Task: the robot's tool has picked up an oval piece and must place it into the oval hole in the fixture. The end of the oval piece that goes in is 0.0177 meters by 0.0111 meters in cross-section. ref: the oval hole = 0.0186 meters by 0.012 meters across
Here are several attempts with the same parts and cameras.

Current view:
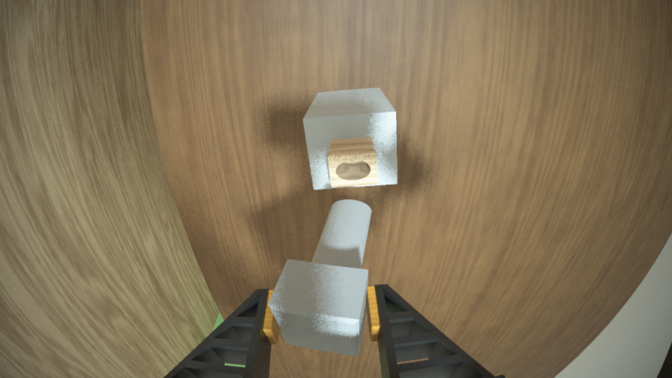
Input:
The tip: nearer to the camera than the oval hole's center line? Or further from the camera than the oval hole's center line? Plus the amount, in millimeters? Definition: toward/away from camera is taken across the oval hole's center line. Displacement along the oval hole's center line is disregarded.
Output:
3.2 mm further

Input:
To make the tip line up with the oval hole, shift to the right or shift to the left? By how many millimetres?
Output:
1.2 mm right

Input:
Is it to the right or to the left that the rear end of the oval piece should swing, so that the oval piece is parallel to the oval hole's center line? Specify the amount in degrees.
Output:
10° right

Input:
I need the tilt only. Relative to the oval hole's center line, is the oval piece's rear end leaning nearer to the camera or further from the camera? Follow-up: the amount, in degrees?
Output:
5° further

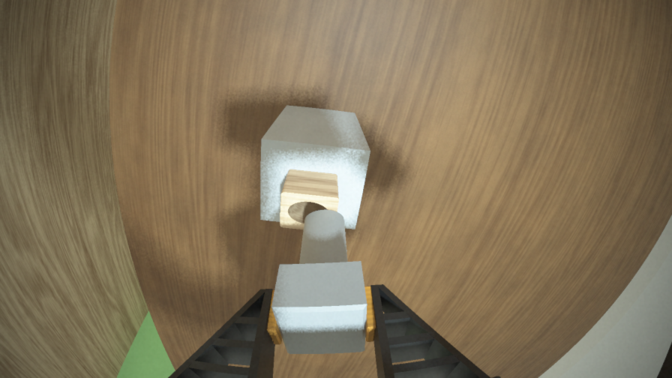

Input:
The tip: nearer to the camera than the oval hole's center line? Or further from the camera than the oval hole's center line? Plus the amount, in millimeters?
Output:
2.6 mm further

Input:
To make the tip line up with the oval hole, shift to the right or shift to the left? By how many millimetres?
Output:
7.3 mm left

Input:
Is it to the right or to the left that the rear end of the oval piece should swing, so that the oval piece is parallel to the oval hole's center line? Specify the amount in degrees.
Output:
0°

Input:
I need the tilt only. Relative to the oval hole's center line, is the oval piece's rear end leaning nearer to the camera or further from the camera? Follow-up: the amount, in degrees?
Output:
0°

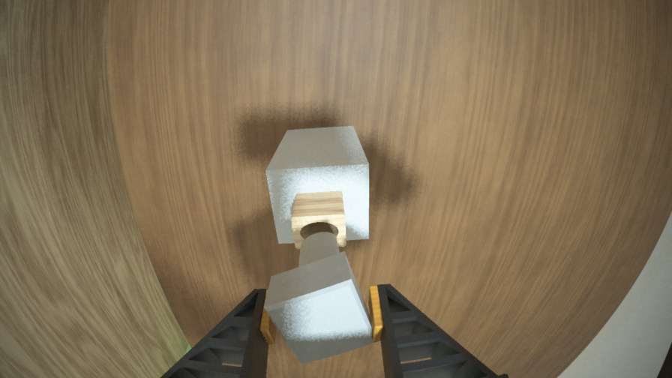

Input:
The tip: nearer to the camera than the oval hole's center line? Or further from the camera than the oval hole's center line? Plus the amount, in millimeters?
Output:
2.7 mm further

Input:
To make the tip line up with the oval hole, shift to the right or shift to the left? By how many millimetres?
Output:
0.2 mm right

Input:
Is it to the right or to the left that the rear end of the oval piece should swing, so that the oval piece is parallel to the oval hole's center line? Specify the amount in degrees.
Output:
2° left

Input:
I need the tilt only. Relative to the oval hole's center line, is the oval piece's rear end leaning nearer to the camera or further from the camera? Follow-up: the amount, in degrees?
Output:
13° nearer

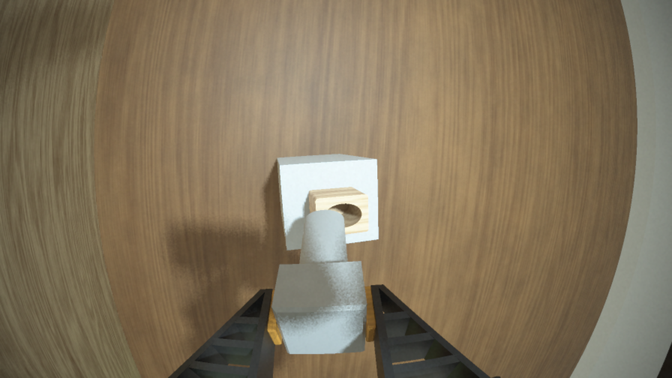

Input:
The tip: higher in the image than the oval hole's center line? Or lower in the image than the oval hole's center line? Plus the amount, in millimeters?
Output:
0.1 mm lower

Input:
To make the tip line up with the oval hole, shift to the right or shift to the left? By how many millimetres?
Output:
9.7 mm right

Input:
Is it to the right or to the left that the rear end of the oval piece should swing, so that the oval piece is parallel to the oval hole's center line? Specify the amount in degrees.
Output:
11° right

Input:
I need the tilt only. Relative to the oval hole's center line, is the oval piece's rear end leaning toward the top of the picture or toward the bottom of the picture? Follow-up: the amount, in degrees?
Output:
18° down

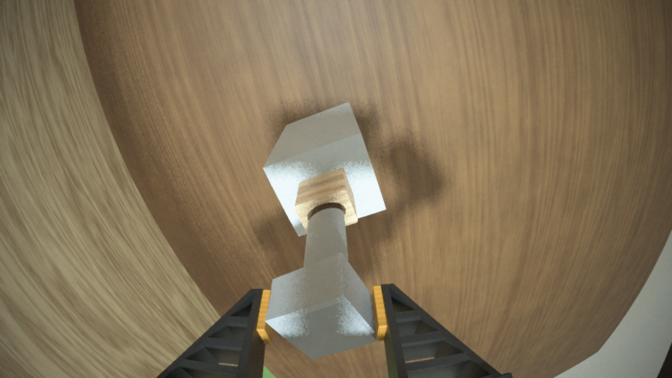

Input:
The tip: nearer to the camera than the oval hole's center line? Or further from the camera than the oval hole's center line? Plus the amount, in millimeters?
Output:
0.0 mm

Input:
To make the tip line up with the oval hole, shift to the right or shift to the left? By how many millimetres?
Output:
0.2 mm right

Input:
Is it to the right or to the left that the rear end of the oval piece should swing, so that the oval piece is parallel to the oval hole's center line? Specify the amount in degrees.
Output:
0°

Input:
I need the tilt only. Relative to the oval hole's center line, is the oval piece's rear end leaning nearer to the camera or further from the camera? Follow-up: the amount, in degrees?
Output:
0°
